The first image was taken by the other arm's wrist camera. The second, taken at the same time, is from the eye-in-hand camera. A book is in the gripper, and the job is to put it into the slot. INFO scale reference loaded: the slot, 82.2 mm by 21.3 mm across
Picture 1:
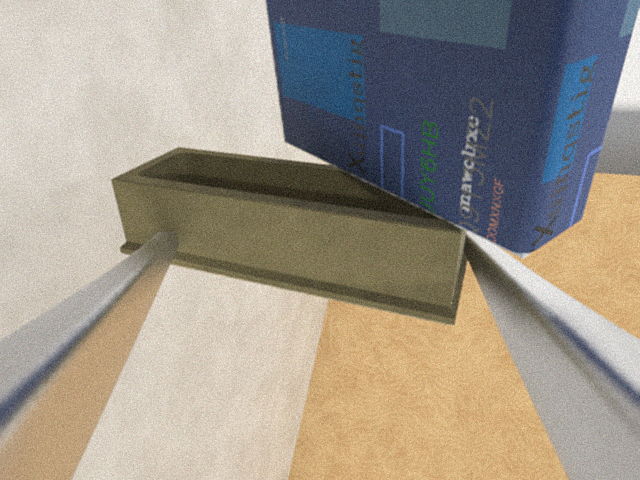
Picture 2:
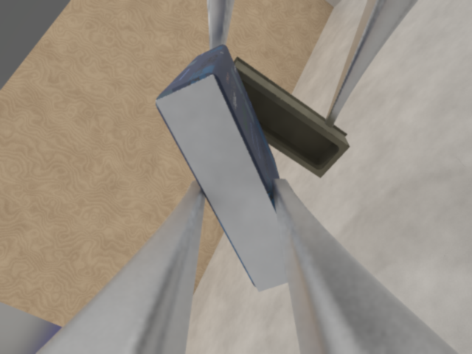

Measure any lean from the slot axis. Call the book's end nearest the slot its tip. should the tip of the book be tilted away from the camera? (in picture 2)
no

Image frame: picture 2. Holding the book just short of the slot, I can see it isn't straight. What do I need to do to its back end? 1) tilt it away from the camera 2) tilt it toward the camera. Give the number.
1

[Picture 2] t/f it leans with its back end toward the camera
true

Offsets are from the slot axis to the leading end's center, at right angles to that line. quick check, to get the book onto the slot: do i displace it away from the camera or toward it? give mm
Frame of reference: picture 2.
away from the camera, 7.6 mm

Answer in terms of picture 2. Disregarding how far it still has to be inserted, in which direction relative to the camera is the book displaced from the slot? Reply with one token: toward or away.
toward

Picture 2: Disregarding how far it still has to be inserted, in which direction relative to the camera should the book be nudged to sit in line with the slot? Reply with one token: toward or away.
away

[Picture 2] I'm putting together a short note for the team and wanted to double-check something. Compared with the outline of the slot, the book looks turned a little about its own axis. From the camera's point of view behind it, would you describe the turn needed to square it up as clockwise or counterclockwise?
Counterclockwise

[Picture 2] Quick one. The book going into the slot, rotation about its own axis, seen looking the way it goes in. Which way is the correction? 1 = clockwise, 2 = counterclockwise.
2

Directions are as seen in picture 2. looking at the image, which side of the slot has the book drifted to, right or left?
left

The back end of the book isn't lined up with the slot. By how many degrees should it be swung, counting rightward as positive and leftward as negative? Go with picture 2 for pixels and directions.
-5°

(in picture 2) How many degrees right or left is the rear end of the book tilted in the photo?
5° right.

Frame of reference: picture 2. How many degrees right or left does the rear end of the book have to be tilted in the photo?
5° left.

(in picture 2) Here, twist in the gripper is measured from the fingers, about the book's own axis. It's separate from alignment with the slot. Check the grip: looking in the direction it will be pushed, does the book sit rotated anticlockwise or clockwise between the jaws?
It sits rotated anticlockwise between the jaws.
